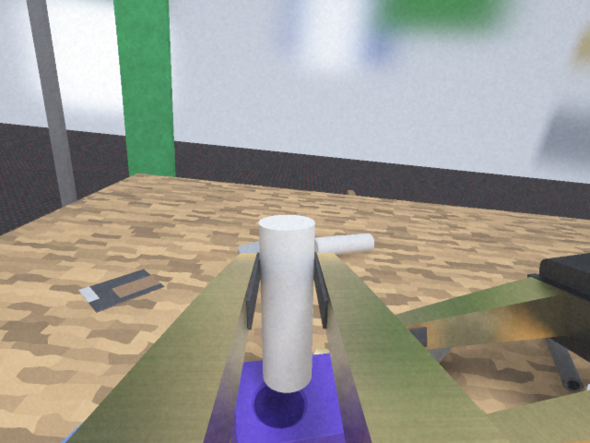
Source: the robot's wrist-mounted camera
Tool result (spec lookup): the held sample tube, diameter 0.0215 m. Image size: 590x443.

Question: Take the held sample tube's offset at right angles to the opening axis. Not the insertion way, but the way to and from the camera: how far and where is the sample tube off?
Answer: 2.7 mm too far from the camera

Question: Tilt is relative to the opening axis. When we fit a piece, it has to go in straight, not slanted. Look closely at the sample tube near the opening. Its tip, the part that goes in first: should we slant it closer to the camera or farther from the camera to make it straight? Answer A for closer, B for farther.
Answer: B

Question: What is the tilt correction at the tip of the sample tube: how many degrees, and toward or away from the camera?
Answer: 5° away from the camera

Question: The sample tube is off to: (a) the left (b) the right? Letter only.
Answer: b

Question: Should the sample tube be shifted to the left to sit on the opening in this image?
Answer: Yes

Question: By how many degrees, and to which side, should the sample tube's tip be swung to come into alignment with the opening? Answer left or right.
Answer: 6 degrees, left

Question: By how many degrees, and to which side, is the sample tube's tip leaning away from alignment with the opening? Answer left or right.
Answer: 6 degrees, right
